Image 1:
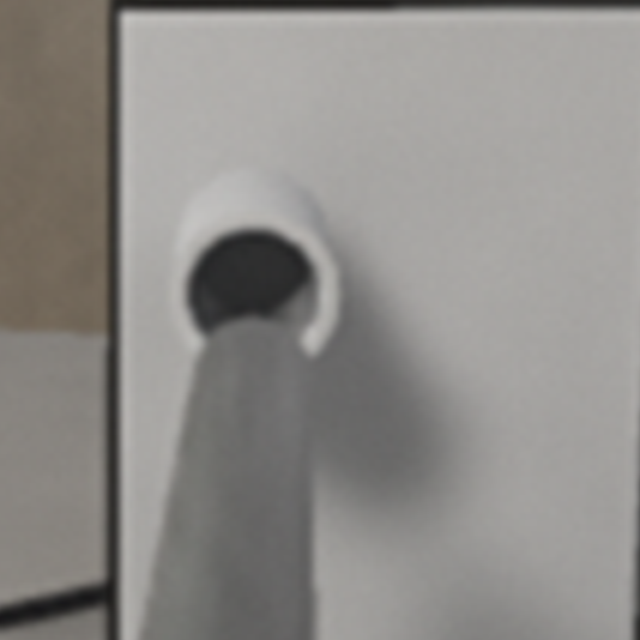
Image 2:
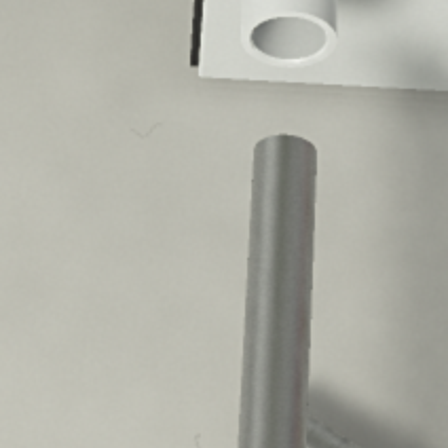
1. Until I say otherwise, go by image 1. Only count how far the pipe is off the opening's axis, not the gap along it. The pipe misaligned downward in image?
Yes
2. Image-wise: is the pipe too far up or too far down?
Too far down
